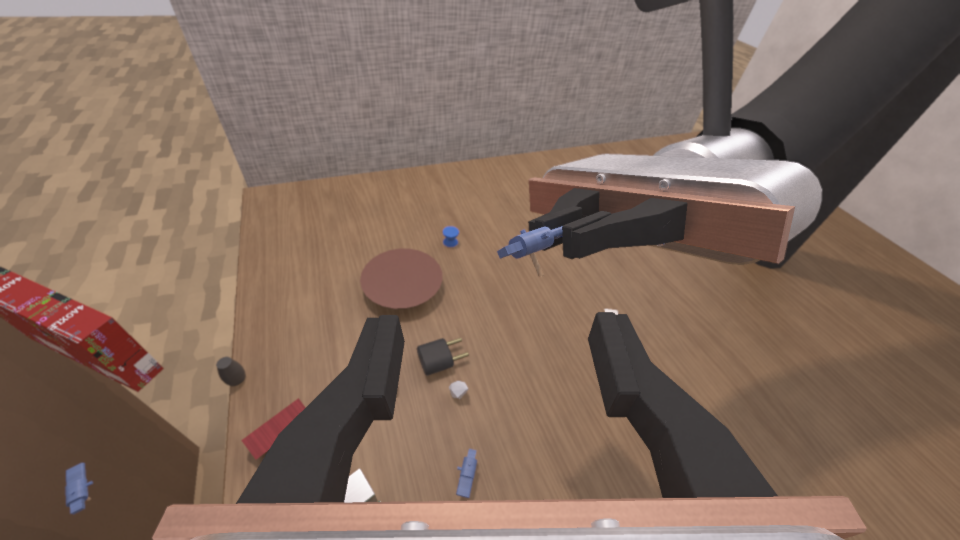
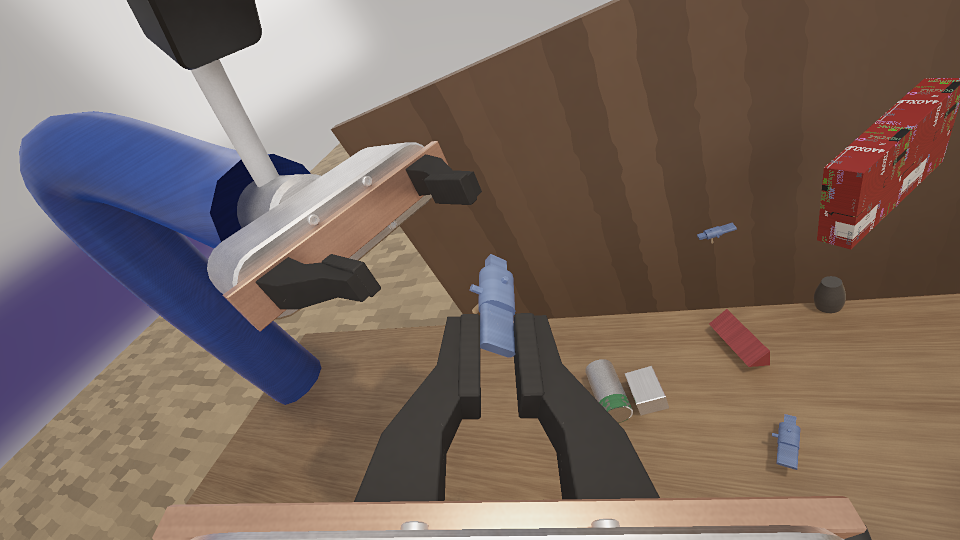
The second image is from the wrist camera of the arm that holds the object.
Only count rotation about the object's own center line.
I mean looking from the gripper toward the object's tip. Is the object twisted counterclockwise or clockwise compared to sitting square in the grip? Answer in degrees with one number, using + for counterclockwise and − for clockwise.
-31
